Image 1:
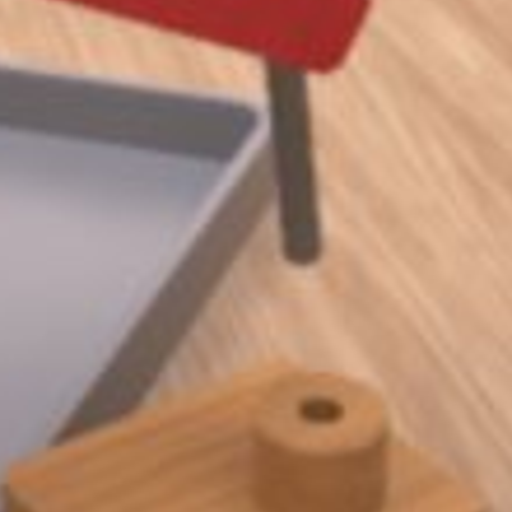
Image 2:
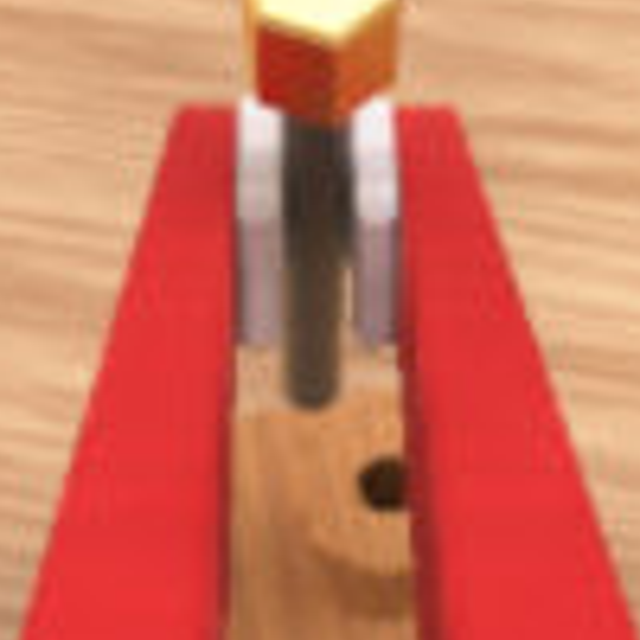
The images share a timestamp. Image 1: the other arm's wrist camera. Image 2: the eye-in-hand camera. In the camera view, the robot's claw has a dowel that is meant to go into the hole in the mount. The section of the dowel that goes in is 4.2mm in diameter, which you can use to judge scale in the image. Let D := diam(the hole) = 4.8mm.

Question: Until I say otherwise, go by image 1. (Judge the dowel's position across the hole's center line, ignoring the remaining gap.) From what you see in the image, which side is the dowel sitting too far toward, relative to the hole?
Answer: The left
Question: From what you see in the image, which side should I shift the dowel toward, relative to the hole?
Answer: The right
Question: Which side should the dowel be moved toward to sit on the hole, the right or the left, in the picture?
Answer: right
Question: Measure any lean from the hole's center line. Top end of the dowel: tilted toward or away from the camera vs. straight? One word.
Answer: toward
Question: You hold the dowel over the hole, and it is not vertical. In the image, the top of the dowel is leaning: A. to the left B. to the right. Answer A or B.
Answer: A
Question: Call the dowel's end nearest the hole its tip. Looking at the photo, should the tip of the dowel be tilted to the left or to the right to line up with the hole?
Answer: To the left.
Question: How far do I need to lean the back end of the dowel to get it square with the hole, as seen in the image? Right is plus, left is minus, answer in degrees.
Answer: 6°
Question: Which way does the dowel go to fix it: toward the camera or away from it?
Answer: Toward the camera, 5.6 mm.
